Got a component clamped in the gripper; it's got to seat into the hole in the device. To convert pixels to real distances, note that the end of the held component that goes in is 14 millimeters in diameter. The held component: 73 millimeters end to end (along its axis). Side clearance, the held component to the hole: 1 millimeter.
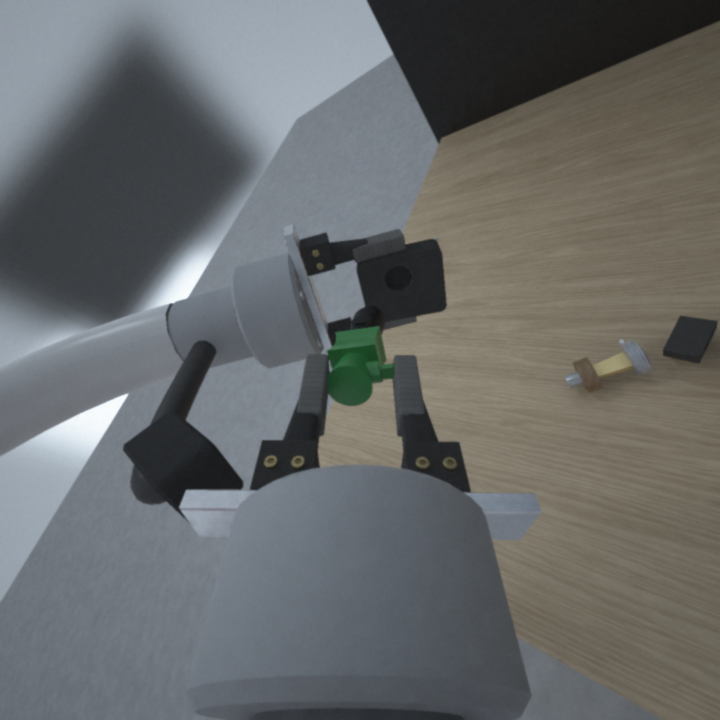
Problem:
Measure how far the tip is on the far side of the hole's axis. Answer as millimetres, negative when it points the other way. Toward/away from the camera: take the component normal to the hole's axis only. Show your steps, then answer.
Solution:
Tip at (370, 316), hole at (398, 279)
Gap along the axis ≈ 23.4 mm
Pushed straight in, it lands at (370, 296)
Its miss has a component of 15.1 px to the far side
Scale that way ≈ 1.48 px/mm
Offset = 15.1 / 1.48 = 10.2 mm
So: 10.2
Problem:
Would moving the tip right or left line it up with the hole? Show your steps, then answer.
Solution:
Tip at (370, 316), hole at (398, 279)
Gap along the axis ≈ 23.4 mm
Pushed straight in, it lands at (370, 296)
Its miss has a component of 29.5 px left
Scale that way ≈ 1.64 px/mm
Offset = 29.5 / 1.64 = 18.0 mm
So: Right
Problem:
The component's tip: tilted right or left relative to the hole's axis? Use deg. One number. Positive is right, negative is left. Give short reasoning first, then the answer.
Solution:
Tip at (370, 316)
50 mm back along its center line: (357, 358)
If it were straight, that would be at (371, 373)
The difference has a component of 12.0 px left
At about 2.19 px/mm, that's 12.0 / 2.19 = 5.5 mm
Its rear end leans asin(5.5 / 50) = 6° that way, so its tip points right
So: 6
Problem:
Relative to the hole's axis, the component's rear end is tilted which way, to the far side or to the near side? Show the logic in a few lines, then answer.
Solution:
Tip at (370, 316)
50 mm back along its center line: (357, 358)
If it were straight, that would be at (371, 373)
The difference has a component of 14.5 px to the near side
At about 1.7 px/mm, that's 14.5 / 1.7 = 8.5 mm
Its rear end leans asin(8.5 / 50) = 10° that way, so its tip points to the far side
So: Near side
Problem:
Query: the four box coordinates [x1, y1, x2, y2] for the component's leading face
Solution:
[359, 305, 382, 327]
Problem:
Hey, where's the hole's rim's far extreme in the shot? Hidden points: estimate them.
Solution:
(399, 290)
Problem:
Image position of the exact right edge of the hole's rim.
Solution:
(411, 277)
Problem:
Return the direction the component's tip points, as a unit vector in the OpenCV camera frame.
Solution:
[0.14, -0.48, 0.86]
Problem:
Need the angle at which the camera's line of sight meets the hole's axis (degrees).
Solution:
26
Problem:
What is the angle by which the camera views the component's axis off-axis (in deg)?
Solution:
23
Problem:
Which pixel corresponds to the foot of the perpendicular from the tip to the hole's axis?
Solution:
(401, 297)
